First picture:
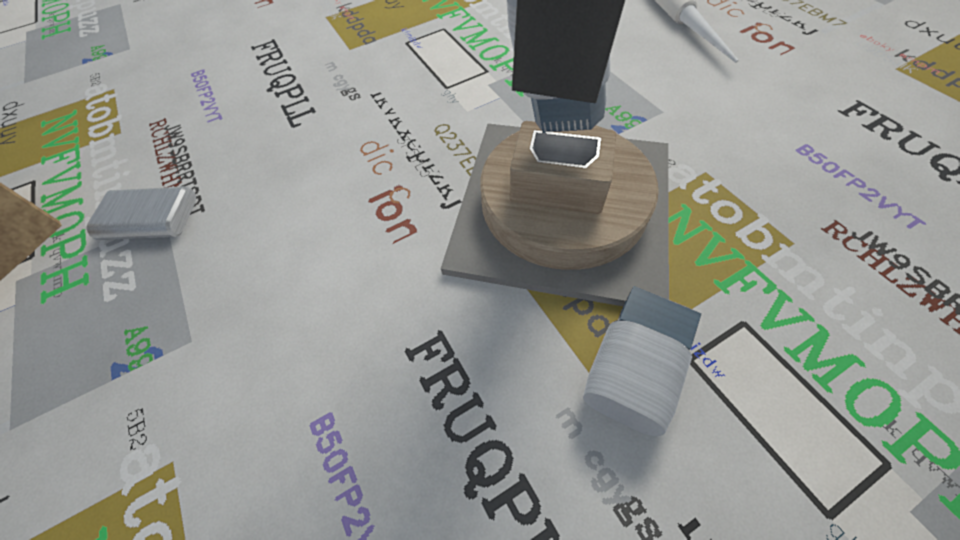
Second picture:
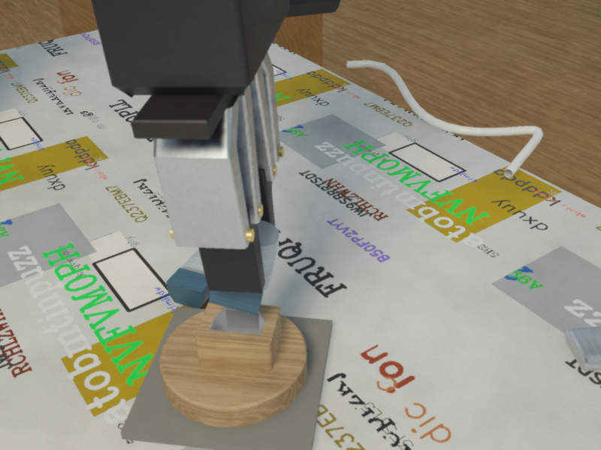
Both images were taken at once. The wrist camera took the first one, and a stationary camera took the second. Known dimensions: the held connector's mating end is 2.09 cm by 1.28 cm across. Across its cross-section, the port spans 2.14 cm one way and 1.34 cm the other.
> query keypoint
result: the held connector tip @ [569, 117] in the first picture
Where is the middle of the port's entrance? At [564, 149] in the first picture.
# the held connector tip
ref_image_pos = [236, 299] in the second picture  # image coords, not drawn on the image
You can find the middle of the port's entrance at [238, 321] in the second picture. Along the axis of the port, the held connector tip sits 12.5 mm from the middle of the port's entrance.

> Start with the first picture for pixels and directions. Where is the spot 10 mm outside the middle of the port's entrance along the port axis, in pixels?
[568, 124]

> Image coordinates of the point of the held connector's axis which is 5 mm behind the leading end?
[567, 103]

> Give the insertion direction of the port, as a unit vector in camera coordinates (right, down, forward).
[0.06, 0.51, 0.86]

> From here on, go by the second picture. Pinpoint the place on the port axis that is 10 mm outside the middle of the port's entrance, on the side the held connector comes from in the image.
[236, 303]

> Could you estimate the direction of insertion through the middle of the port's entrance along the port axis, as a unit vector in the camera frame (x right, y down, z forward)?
[0.02, 0.83, 0.56]

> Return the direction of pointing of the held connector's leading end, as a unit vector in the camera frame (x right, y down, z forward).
[-0.20, 0.79, 0.57]

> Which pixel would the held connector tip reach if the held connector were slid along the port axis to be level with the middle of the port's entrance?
[238, 321]

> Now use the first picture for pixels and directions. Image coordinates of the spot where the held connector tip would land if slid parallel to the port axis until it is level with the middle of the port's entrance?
[564, 148]

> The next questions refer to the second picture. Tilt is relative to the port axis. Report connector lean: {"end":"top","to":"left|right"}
{"end":"top","to":"right"}

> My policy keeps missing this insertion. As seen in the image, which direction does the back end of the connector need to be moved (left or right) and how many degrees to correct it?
Left, 12 degrees

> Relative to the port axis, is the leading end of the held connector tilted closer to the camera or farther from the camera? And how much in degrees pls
4 degrees farther

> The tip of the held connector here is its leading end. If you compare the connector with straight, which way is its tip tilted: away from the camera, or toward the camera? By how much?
Away from the camera, 4 degrees

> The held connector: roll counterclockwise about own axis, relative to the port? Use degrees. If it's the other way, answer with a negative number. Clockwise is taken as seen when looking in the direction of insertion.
-1
